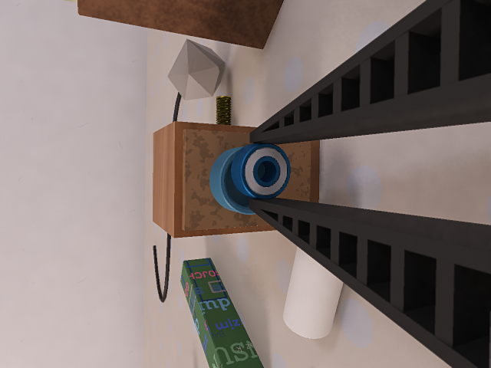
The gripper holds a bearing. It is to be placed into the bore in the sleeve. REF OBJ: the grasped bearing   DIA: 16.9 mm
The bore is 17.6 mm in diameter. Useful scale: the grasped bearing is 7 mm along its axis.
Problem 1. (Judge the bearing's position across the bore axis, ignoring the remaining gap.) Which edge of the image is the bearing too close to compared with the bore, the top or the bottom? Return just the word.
top
